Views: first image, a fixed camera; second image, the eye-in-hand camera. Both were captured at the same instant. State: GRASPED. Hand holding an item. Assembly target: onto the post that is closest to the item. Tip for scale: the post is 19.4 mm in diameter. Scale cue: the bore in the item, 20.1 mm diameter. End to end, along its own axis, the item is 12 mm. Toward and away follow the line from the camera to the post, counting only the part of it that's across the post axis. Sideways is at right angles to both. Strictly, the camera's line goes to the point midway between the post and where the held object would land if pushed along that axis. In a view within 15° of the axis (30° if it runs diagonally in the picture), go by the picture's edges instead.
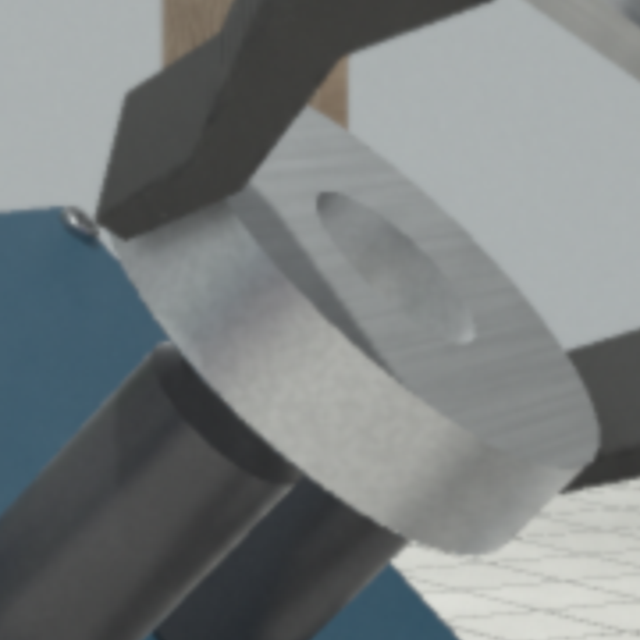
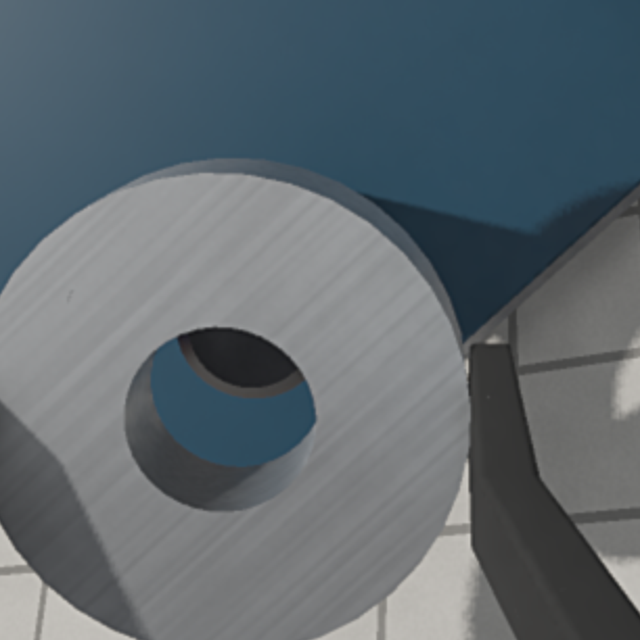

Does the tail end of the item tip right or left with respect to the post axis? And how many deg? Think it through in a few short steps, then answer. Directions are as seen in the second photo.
Leading end at [238, 382]
10 mm back along its center line: [223, 412]
If it were straight, that would be at [223, 412]
The difference has a component of 0.0 px left
At about 9.43 px/mm, that's 0.0 / 9.43 = 0.0 mm
Its tail end leans asin(0.0 / 10) = 0° that way
=> 0 degrees

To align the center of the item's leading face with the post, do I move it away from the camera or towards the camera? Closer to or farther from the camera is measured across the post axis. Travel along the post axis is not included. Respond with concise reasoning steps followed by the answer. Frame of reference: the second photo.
The second photo: leading end at [238, 382], post at [250, 327]
The first photo: leading end at [310, 355], post at [240, 399]
Let g be the gap along the axis, d the offset away from the second photo's camera, and s the offset to the right in the second photo
s ≈ 1.6 mm
In the second photo it looks 6.2 mm out along the axis: 0.3 g + 0.95 d - 0.02 s = 6.2
In the first photo it looks 7.7 mm out along the axis: 0.94 g - 0.34 d + 0.04 s = 7.7
Solving: g = 9.4 mm, d = 3.6 mm
=> towards

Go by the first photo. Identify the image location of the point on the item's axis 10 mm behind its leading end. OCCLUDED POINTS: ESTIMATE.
[379, 283]

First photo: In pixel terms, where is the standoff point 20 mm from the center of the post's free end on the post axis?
[374, 257]

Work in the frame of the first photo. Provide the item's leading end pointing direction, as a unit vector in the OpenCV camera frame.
[-0.62, 0.66, 0.42]

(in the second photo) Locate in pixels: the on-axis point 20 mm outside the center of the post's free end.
[223, 379]

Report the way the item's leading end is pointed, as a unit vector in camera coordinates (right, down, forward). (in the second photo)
[0.00, -0.11, 0.99]

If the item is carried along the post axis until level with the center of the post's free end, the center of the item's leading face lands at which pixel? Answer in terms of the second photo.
[250, 358]

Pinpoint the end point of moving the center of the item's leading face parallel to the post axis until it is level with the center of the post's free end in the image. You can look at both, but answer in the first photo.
[247, 422]
